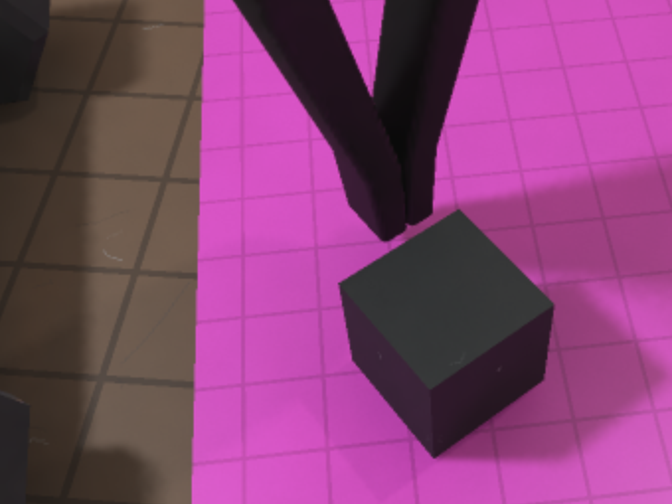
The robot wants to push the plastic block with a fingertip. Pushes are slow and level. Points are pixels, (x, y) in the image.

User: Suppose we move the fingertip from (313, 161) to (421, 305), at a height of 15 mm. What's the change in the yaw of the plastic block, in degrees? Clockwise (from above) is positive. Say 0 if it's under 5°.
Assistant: 0
